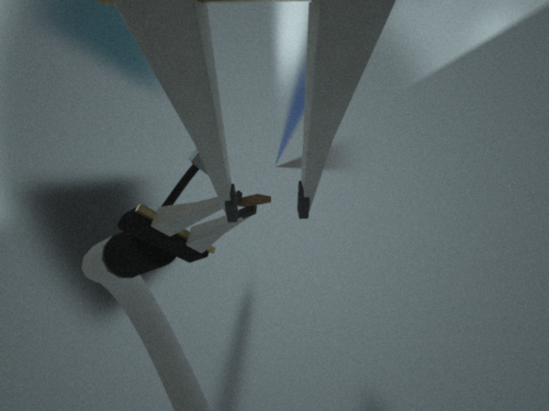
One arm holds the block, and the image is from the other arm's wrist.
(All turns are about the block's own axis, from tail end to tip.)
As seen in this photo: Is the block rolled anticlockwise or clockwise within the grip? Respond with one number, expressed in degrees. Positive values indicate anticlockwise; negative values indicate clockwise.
26
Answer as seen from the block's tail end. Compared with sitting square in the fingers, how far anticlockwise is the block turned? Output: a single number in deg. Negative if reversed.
-26
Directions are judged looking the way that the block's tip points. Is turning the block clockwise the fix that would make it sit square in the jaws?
No
